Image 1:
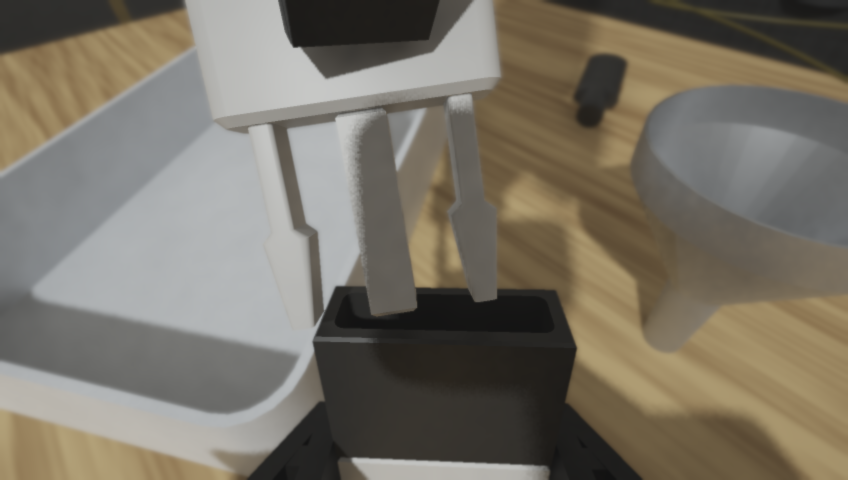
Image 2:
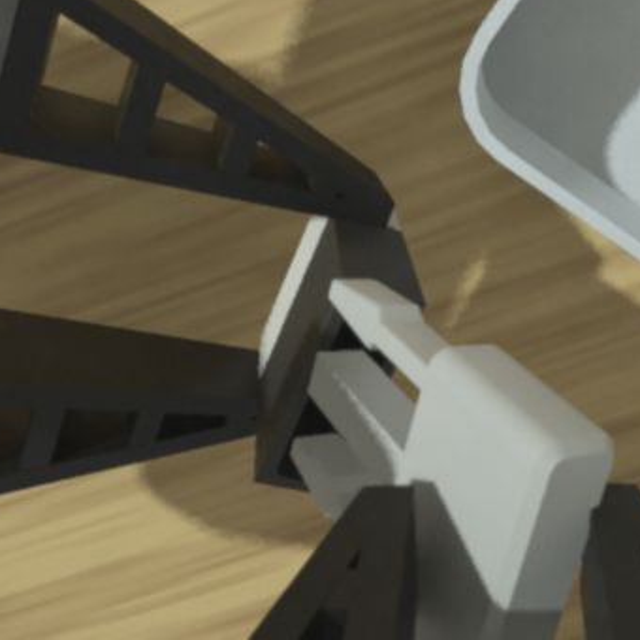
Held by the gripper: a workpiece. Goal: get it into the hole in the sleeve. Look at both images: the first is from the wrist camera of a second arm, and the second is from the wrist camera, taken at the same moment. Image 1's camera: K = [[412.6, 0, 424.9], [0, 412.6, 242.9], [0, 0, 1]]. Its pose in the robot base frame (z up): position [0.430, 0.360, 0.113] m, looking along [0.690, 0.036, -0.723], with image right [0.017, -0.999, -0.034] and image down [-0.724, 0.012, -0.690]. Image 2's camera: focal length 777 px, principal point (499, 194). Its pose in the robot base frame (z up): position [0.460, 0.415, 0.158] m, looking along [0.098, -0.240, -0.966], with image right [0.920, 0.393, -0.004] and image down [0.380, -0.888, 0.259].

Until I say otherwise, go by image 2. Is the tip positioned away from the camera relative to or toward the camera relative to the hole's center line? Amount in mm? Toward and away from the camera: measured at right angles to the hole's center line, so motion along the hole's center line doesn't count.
toward, 6.5 mm
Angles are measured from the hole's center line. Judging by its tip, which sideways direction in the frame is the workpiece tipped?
Left
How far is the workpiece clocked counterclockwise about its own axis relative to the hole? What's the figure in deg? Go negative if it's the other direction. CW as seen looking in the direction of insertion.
7
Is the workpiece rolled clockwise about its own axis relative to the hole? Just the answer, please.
no
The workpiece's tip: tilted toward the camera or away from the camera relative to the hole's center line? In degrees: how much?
toward, 1 degree
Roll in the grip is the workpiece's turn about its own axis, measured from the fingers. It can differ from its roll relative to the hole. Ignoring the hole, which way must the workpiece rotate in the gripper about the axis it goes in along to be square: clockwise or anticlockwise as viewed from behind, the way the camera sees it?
anticlockwise
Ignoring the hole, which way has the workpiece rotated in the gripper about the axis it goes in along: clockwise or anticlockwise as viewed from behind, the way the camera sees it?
clockwise
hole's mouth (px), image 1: (443, 311)
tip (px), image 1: (395, 306)
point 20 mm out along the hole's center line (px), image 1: (443, 164)
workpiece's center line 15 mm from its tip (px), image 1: (374, 183)
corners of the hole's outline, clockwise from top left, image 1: (345, 292), (545, 296), (557, 333), (331, 328)
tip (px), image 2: (333, 369)
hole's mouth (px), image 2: (338, 396)
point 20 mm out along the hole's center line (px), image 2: (350, 508)
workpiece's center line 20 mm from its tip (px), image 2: (414, 461)
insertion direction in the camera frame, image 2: [-0.25, -0.36, 0.90]
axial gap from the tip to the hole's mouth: 3.2 mm
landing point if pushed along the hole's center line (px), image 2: (332, 354)
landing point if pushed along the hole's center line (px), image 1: (397, 326)
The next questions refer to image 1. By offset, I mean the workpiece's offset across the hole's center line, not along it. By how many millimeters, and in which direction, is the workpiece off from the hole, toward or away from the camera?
2.6 mm toward the camera
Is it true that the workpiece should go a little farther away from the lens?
Yes
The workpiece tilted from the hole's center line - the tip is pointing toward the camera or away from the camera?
toward
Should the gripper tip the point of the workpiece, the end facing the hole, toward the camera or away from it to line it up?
Away from it
